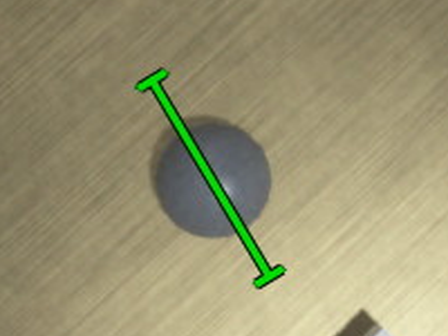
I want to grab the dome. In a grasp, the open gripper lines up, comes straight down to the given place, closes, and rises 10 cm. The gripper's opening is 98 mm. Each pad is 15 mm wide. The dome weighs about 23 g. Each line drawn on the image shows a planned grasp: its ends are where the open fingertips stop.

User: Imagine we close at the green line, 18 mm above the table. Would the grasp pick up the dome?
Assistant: No
